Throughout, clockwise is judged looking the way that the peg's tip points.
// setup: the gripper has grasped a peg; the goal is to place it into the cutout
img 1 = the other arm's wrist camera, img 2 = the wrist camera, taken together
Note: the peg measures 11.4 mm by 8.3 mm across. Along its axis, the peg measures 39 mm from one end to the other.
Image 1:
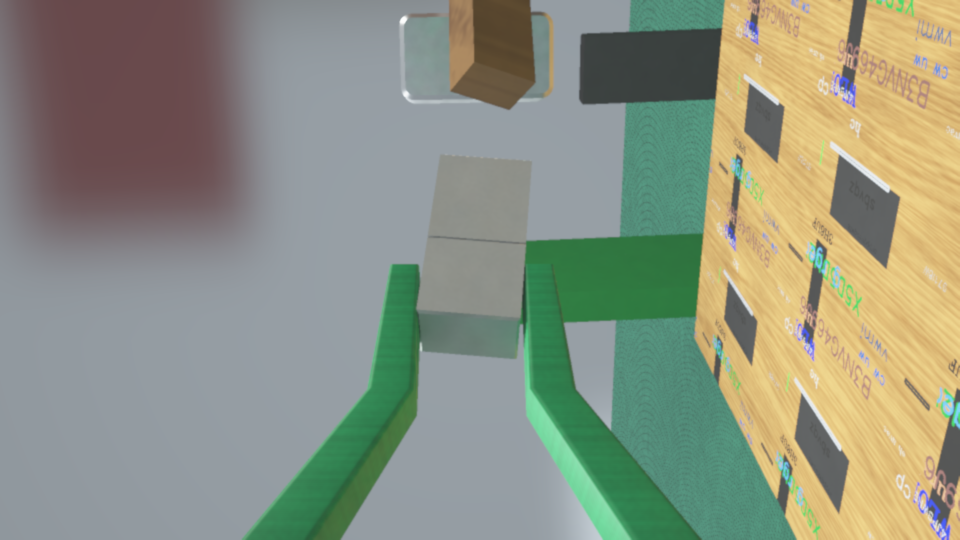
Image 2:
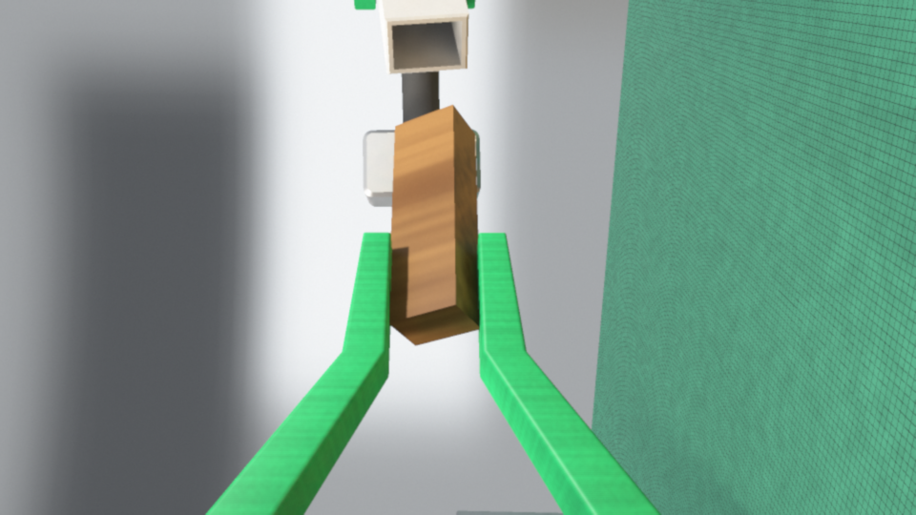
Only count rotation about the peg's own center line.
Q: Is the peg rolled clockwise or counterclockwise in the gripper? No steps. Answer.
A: counterclockwise
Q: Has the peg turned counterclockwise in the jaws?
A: yes
